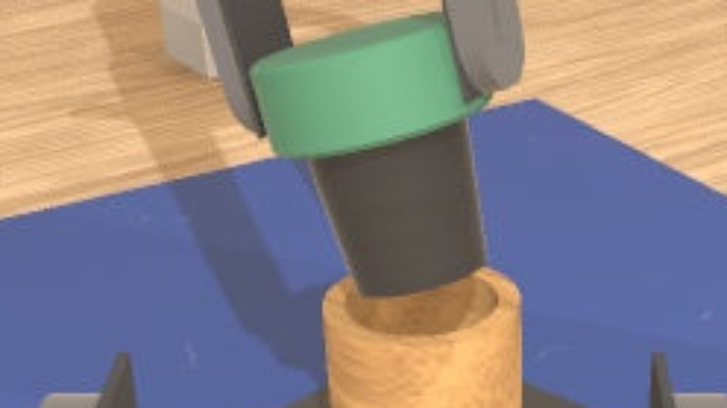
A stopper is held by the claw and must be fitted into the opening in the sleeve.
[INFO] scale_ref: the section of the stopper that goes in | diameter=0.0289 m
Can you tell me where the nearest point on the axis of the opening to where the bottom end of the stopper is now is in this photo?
(419, 262)

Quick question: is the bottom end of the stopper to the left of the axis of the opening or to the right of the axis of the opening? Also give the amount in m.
0.0003 m right

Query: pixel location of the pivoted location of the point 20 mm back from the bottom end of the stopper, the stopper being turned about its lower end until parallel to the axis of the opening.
(417, 171)

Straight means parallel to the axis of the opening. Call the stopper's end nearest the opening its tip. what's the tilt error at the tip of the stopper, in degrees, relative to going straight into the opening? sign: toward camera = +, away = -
+11°

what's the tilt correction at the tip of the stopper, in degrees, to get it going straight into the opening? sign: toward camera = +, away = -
-11°

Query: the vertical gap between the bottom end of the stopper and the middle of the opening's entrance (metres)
0.0080

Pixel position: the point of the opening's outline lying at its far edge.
(420, 268)

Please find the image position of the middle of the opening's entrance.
(421, 300)

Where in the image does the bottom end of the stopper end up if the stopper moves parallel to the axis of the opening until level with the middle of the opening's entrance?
(423, 313)

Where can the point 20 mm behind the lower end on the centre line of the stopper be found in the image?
(394, 168)

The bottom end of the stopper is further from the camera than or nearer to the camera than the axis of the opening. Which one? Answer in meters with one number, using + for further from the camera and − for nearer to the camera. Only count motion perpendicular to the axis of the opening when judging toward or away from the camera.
-0.0055

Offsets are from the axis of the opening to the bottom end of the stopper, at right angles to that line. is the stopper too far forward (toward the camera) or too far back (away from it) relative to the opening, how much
too far forward, 5.5 mm

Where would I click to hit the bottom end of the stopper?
(422, 274)

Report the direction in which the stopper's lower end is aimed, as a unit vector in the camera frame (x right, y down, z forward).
[0.23, 0.90, 0.36]

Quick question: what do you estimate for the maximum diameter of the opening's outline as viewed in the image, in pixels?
153

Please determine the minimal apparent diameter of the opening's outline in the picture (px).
68

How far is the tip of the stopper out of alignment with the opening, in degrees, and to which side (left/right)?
11 degrees, right

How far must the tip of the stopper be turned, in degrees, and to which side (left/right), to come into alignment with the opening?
11 degrees, left

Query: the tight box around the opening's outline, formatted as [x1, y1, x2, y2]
[345, 267, 498, 336]

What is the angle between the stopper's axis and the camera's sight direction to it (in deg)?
76

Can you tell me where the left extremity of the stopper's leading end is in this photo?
(356, 290)

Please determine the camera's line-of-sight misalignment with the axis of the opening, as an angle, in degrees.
64
